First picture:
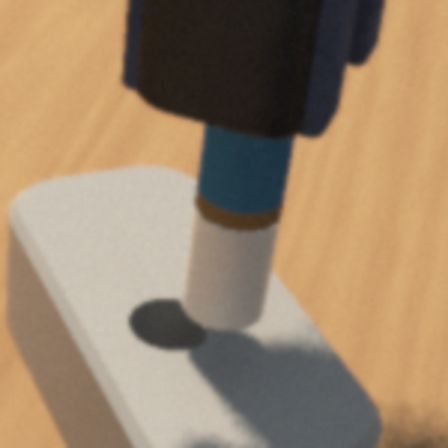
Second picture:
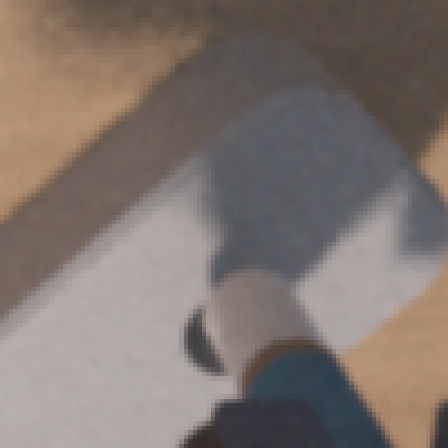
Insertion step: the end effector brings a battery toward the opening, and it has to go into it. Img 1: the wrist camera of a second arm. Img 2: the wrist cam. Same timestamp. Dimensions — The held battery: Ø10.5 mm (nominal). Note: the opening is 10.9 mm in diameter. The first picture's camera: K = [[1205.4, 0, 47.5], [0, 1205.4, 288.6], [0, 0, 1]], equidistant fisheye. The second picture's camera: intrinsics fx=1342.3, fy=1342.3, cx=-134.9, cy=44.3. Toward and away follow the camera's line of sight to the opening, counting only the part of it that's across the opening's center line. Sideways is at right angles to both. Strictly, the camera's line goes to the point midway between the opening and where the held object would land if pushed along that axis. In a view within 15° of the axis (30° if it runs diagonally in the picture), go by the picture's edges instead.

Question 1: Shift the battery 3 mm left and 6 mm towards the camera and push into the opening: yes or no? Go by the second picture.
No. That move goes the wrong way. Shift the battery 3 mm left and 6 mm away from the camera. Then slide it straight in.
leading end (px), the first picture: (222, 306)
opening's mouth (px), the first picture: (170, 323)
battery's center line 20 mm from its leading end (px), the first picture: (243, 171)
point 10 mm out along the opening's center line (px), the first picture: (178, 261)
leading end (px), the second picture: (249, 310)
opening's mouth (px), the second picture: (229, 336)
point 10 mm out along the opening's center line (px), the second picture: (253, 383)
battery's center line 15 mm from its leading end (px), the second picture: (291, 383)
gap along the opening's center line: 6 mm
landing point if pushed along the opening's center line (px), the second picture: (236, 286)
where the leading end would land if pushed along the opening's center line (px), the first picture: (216, 340)
